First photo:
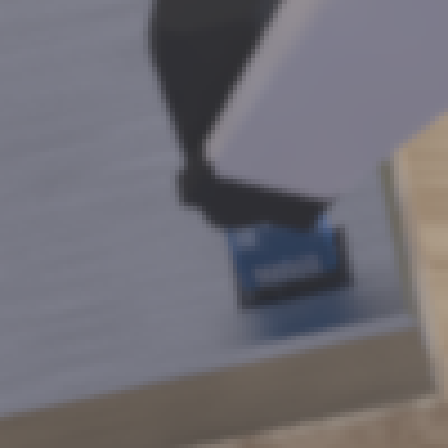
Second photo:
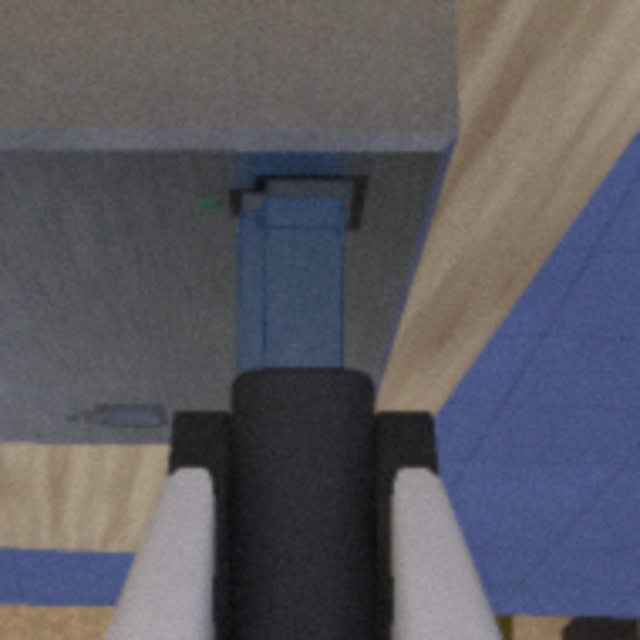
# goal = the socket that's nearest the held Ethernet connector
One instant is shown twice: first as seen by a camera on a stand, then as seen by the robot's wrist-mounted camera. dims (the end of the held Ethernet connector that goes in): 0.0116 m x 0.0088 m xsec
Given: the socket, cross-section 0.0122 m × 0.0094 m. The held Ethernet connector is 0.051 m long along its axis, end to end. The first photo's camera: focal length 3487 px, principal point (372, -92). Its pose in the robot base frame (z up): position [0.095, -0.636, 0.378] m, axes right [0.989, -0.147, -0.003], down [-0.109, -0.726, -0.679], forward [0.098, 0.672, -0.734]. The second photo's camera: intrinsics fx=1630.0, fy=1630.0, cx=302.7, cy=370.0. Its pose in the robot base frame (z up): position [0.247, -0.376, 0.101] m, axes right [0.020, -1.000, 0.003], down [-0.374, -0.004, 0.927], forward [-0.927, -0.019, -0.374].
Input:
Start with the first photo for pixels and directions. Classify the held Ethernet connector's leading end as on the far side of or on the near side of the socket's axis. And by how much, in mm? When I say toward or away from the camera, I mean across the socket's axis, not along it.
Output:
0.6 mm to the far side

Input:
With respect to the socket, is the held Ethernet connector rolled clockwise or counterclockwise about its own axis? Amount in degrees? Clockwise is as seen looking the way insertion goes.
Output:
1° counterclockwise

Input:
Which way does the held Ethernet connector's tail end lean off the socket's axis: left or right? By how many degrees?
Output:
0°
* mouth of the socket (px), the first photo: (292, 268)
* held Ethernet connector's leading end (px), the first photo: (286, 259)
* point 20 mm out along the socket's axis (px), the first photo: (262, 170)
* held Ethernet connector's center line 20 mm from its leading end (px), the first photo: (257, 161)
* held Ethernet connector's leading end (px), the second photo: (303, 217)
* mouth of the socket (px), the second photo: (309, 203)
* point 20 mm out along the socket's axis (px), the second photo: (309, 430)
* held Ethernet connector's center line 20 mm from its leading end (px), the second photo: (303, 445)
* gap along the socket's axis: 1.2 mm
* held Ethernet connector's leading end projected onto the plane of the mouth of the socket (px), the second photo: (303, 205)
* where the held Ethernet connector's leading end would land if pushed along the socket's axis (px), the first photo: (288, 265)

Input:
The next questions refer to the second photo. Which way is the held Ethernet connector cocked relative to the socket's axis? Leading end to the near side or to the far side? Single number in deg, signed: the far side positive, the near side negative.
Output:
0
